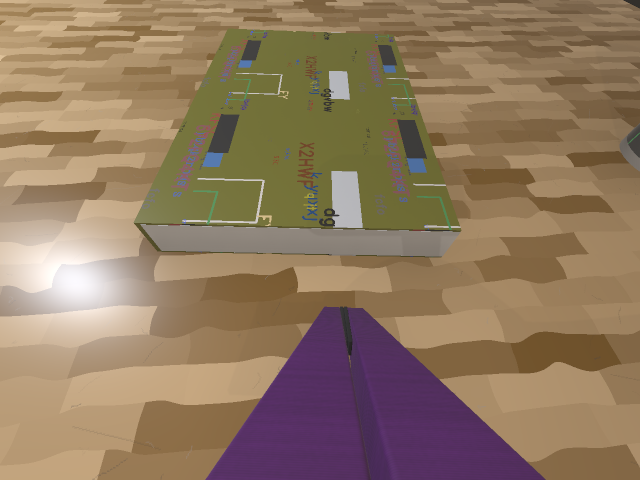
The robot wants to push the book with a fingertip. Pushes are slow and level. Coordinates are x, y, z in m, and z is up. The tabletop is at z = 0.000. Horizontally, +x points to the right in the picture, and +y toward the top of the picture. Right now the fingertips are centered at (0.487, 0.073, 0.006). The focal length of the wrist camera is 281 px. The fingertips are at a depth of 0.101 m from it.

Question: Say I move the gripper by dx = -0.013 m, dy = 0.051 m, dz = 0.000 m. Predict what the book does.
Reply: It slides along with almost no turn.

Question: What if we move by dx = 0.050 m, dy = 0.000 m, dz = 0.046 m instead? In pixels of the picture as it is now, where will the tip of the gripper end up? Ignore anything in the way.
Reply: (578, 243)
